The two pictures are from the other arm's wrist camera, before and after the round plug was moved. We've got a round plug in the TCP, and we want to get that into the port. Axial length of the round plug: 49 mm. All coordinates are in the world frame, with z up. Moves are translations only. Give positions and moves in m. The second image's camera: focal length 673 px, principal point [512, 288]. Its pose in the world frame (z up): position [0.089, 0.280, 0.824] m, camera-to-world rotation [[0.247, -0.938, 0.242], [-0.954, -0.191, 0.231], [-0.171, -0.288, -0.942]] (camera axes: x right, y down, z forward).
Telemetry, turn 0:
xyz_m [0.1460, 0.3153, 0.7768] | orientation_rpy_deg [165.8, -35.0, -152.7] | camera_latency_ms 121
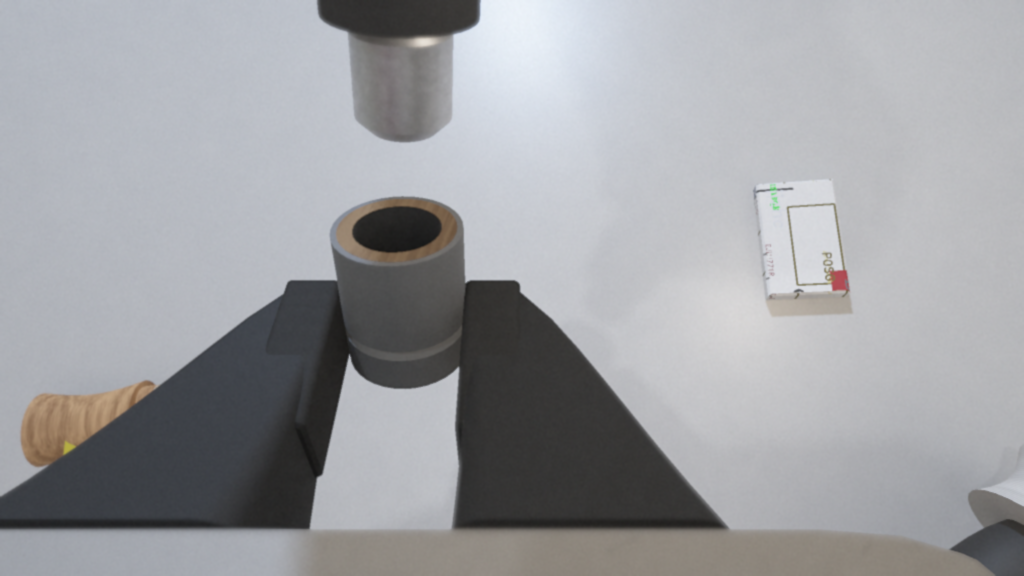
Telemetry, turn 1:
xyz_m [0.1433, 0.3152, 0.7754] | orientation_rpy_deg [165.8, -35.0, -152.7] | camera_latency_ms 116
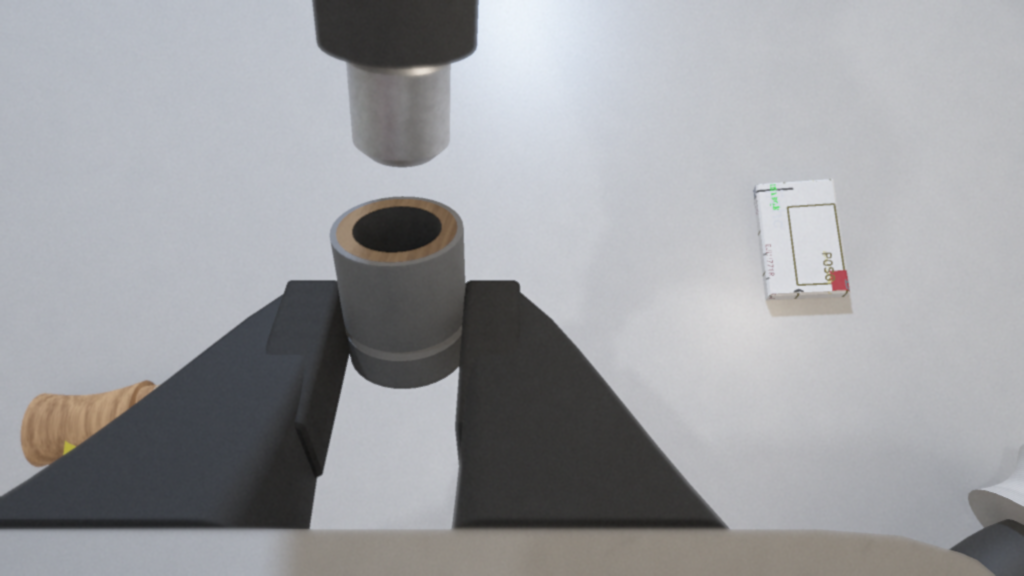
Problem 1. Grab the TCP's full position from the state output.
[0.1433, 0.3152, 0.7754]

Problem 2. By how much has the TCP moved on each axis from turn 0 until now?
[-0.0027, -0.0001, -0.0014]

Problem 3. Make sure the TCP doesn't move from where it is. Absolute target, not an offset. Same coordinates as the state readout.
[0.1433, 0.3152, 0.7754]

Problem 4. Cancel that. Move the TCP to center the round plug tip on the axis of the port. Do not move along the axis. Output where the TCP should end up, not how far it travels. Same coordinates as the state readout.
[0.1436, 0.3172, 0.7752]
